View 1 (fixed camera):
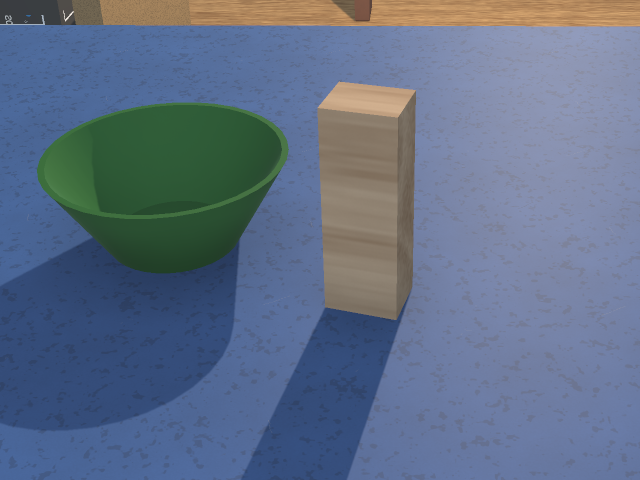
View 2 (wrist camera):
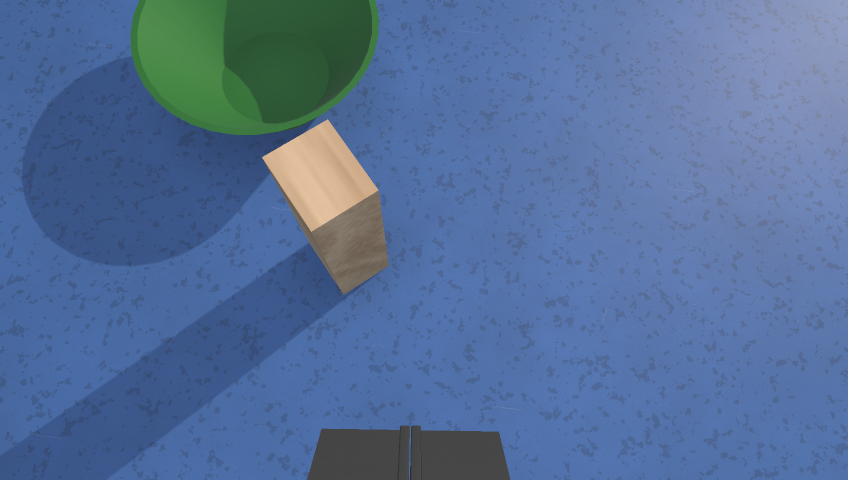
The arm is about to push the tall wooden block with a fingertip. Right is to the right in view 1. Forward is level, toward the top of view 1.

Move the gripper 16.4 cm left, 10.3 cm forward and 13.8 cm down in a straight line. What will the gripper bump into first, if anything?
The tall wooden block
